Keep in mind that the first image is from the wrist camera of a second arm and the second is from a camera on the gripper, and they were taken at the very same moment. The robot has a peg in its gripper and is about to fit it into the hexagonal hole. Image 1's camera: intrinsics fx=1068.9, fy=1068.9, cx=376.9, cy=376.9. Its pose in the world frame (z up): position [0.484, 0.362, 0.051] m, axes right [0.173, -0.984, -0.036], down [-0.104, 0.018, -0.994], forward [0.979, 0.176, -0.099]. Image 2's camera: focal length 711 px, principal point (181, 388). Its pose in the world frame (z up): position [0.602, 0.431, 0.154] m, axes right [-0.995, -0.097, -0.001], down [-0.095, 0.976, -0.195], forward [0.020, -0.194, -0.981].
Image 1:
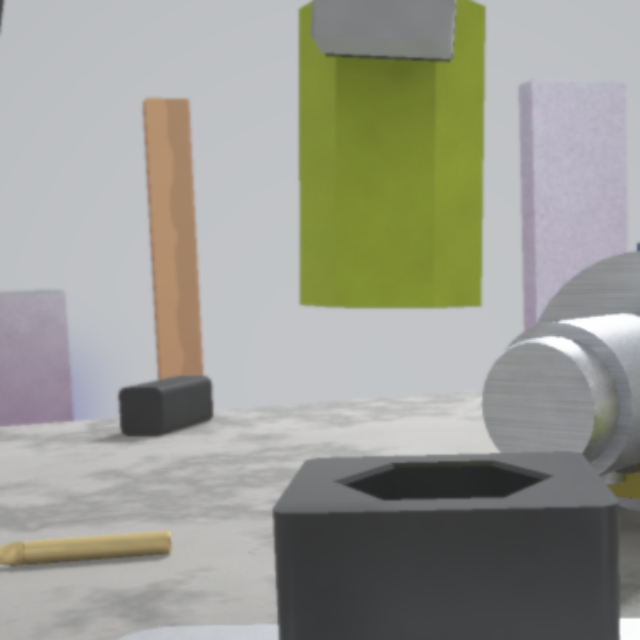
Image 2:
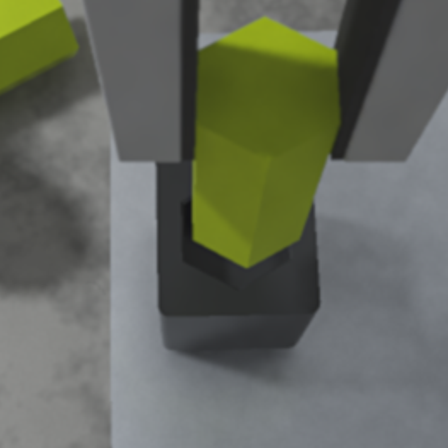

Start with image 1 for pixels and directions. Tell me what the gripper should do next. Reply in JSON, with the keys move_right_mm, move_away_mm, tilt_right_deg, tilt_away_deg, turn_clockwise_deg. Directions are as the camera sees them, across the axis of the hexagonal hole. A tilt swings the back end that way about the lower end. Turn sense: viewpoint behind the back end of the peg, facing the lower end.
{"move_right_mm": 5.1, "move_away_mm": -0.2, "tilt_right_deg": -2, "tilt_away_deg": 0, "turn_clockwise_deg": -1}
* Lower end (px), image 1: (389, 305)
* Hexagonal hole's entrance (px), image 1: (443, 478)
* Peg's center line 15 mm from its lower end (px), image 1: (390, 163)
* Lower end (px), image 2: (245, 211)
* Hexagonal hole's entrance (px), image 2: (236, 230)
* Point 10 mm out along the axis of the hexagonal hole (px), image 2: (240, 206)
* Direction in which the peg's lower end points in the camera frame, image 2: [0.01, 0.23, 0.97]
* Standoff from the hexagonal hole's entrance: 18.9 mm
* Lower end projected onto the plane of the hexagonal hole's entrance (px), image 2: (236, 255)
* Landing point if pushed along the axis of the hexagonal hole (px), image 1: (395, 479)
